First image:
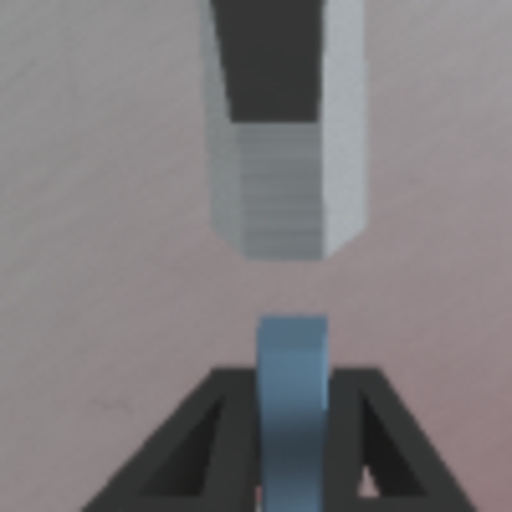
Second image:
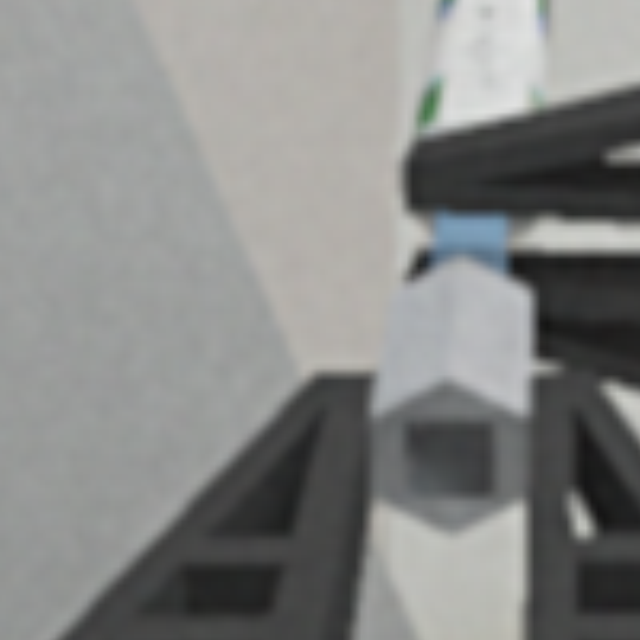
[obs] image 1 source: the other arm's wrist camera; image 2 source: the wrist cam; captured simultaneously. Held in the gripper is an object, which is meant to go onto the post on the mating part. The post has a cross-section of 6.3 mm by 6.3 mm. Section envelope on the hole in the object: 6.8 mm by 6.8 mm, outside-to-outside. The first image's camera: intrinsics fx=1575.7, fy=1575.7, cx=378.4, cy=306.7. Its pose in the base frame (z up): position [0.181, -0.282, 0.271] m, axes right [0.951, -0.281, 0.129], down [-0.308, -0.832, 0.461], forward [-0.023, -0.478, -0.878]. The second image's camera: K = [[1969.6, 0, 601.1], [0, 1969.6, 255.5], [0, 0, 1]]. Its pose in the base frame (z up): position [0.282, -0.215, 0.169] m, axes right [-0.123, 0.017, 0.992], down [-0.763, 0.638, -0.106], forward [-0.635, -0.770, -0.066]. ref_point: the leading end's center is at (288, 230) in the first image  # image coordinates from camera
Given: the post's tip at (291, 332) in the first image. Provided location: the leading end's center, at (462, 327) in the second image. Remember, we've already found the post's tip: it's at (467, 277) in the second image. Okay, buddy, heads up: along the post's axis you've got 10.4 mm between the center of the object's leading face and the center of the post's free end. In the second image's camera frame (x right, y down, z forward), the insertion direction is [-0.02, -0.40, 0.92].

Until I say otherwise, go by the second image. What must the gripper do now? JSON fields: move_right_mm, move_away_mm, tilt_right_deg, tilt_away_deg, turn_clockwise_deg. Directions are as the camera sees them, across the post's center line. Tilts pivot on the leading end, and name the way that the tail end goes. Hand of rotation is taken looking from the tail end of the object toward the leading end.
{"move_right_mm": 0.0, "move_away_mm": 0.0, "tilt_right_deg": 0, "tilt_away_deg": 0, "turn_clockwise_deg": 0}
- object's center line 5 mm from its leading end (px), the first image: (286, 178)
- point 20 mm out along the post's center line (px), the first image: (285, 129)
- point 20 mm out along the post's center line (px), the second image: (457, 378)
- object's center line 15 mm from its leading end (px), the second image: (454, 410)
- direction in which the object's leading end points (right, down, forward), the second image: [-0.02, -0.40, 0.92]
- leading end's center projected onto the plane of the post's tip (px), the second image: (467, 277)
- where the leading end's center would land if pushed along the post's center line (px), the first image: (291, 332)
